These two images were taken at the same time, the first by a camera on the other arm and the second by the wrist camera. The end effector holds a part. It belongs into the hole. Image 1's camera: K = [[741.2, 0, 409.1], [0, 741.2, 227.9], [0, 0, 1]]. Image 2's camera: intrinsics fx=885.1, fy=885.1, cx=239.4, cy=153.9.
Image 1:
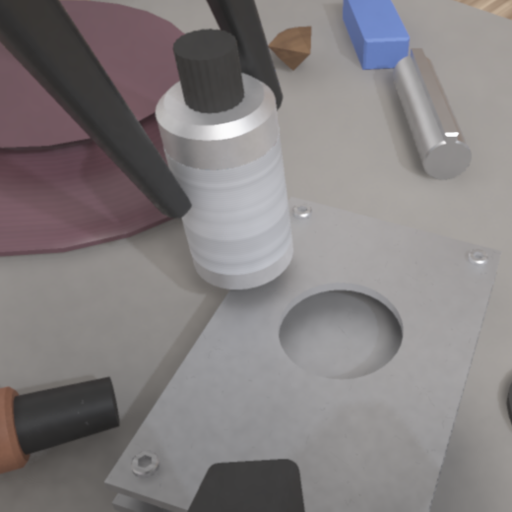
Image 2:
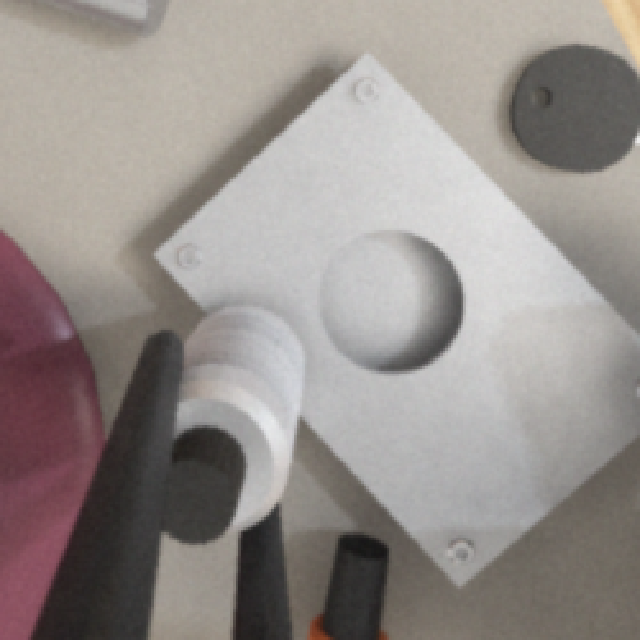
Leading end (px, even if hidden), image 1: (244, 258)
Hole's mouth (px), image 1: (341, 328)
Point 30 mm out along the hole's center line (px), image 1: (345, 233)
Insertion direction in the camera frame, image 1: [-0.09, 0.74, 0.67]
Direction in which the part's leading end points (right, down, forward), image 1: [-0.02, 0.73, 0.69]
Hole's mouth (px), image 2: (390, 302)
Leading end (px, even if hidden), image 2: (245, 361)
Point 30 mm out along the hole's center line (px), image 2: (401, 336)
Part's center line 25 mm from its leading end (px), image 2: (228, 407)
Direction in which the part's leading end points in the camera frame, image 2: [0.13, -0.09, 0.99]
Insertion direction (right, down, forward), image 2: [0.11, -0.02, 0.99]
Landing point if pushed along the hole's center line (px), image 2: (246, 359)
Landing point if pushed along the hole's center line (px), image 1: (245, 264)

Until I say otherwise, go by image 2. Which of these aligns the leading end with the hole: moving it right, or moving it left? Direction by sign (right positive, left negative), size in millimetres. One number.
29.0

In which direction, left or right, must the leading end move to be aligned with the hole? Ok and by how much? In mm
29.0 mm right

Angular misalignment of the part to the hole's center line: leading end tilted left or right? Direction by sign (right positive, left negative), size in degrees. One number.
1

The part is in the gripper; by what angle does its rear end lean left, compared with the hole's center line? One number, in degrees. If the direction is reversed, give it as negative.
1

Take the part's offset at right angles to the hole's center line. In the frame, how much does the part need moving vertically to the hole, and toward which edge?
12.2 mm, toward the top edge

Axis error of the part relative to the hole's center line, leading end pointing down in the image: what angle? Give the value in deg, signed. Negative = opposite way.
-4

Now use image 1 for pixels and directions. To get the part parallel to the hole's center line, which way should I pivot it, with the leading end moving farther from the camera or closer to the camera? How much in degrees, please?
1 degree closer
